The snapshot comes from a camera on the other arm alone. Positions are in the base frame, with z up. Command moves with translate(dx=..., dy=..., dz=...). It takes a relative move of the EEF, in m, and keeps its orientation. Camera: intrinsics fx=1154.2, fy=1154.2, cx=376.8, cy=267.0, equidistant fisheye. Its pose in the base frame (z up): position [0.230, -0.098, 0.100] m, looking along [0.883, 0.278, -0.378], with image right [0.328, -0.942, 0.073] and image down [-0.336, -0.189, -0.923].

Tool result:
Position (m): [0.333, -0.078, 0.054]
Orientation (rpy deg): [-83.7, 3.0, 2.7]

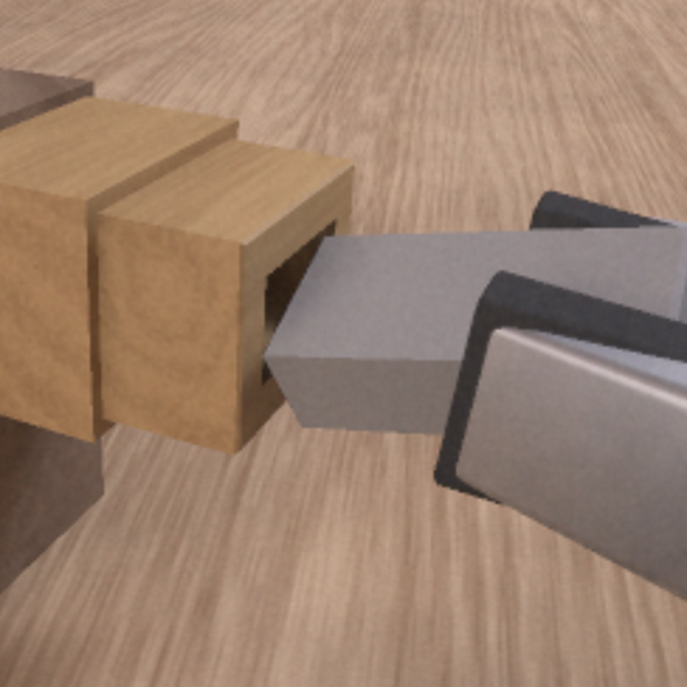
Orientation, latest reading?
[-83.7, 3.0, 2.7]
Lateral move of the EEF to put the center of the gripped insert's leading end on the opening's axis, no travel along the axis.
translate(dx=0.001, dy=0.000, dz=0.003)
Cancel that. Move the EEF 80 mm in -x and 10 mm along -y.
translate(dx=-0.080, dy=-0.010, dz=0.000)
